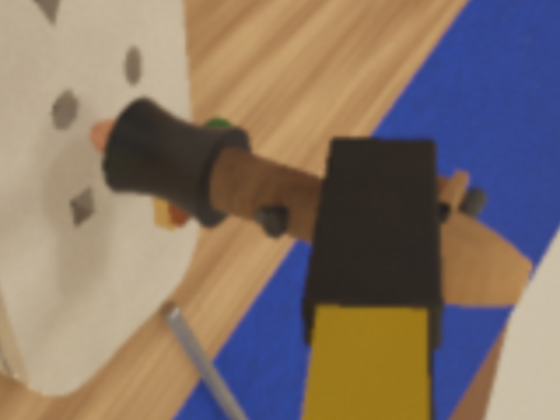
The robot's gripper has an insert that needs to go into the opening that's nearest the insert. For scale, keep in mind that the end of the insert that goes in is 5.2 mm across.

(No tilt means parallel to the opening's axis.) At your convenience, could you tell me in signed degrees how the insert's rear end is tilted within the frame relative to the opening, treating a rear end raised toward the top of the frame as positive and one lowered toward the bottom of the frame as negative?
-2°
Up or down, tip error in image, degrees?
Up 2°
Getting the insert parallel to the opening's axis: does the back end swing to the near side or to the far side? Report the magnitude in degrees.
4° to the near side
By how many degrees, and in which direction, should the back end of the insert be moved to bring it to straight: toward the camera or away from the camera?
4°, toward the camera
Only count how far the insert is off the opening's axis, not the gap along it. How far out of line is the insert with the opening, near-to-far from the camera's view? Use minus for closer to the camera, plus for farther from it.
+1.2 mm
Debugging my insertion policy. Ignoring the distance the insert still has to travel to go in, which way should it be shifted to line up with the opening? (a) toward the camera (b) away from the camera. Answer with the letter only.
a
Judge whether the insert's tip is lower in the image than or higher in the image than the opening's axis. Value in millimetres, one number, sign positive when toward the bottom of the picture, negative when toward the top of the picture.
1.7
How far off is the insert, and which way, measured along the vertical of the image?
1.7 mm toward the bottom
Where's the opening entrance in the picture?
(66, 110)
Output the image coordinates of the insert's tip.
(97, 132)
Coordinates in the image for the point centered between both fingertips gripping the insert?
(382, 217)
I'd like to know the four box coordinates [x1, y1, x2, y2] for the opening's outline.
[52, 90, 79, 129]
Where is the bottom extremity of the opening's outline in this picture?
(60, 129)
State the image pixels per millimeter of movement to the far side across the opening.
4.6
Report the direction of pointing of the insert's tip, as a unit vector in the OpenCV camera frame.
[-0.92, -0.32, 0.22]
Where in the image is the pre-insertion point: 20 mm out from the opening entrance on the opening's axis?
(181, 144)
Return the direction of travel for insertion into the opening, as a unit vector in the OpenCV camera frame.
[-0.92, -0.28, 0.28]
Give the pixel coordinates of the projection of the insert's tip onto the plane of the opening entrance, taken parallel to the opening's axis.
(67, 123)
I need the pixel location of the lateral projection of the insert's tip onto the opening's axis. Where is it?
(95, 119)
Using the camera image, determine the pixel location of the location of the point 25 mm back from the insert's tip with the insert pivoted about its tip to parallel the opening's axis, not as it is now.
(253, 180)
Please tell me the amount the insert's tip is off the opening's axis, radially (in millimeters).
2.1
